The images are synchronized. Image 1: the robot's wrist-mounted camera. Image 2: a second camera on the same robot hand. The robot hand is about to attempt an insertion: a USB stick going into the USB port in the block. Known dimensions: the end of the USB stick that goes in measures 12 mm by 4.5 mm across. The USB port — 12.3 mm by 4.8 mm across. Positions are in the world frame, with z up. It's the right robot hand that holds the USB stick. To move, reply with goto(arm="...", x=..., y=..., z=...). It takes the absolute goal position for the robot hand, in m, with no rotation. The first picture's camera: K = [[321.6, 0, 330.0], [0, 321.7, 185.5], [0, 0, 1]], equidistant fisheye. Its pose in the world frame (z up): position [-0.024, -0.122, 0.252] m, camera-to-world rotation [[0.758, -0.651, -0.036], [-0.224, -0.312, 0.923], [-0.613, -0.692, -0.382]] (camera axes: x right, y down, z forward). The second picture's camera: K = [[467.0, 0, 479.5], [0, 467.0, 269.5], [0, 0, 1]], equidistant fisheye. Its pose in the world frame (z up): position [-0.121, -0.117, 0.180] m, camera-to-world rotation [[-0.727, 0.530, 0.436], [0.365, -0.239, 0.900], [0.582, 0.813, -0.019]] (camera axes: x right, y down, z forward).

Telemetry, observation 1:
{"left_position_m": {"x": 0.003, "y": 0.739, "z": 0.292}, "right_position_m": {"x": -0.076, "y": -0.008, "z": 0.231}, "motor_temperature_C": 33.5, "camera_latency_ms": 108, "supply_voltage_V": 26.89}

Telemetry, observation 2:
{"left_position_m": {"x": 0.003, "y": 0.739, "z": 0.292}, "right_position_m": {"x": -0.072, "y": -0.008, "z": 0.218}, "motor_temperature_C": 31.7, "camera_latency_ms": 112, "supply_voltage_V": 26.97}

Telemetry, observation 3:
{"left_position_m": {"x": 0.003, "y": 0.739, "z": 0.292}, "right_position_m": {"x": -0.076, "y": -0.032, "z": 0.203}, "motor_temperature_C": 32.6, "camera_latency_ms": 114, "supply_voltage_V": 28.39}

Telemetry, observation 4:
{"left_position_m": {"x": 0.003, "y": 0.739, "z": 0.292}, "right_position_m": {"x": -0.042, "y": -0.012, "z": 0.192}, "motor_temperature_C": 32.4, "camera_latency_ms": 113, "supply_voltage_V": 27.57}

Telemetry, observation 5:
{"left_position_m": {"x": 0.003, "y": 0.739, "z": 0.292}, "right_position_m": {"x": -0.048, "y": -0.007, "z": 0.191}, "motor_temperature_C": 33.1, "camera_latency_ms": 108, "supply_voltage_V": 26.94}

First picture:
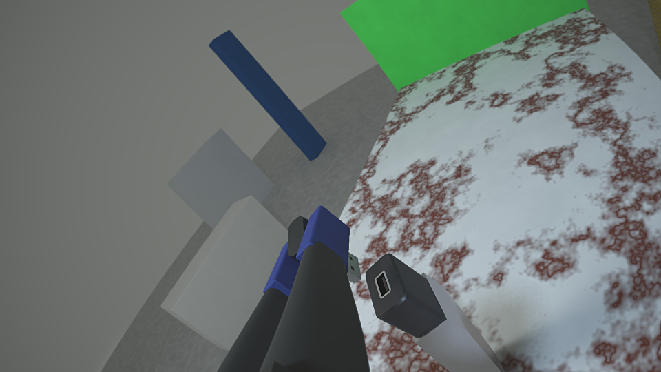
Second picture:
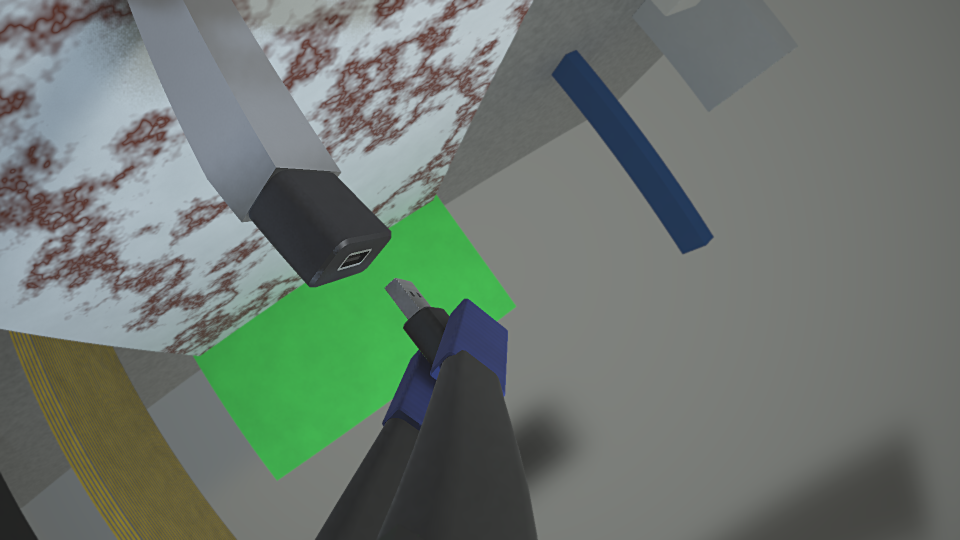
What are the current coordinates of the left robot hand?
{"x": 0.003, "y": 0.739, "z": 0.292}
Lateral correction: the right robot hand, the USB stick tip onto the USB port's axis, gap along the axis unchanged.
goto(arm="right", x=-0.046, y=-0.011, z=0.191)
